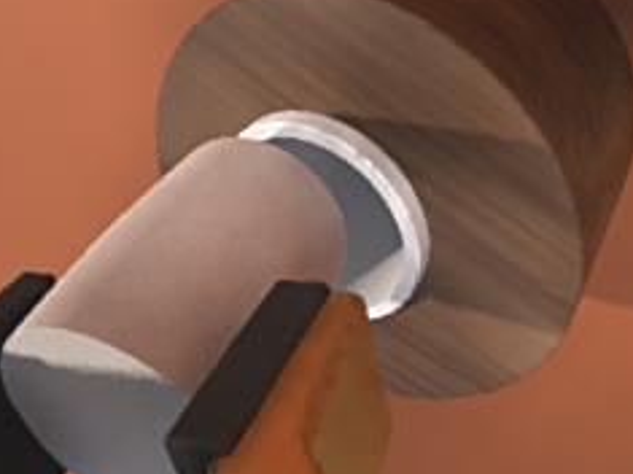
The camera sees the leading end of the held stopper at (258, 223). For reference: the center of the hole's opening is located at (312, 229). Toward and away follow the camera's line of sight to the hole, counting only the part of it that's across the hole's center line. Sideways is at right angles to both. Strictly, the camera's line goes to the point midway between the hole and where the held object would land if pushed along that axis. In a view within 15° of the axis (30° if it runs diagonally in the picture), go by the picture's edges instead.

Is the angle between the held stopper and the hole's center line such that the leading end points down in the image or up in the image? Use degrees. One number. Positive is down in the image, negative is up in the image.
-7

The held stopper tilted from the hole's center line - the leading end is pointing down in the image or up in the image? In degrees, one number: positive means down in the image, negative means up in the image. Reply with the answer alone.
-7

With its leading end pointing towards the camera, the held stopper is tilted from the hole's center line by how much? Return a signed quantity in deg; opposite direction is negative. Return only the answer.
-7

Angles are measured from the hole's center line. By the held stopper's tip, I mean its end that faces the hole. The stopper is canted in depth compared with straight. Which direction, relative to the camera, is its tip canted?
Away from the camera

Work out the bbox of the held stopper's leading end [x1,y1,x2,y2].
[176, 137, 347, 297]

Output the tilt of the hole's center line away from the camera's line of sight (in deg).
49°

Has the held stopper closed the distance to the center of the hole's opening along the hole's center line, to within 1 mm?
no

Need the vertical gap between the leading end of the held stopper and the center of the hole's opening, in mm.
8.5 mm

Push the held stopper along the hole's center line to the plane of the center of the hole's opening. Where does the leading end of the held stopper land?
(286, 193)

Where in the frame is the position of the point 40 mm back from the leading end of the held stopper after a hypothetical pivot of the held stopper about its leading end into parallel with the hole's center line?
(98, 406)

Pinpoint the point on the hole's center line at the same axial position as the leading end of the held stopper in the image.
(286, 260)
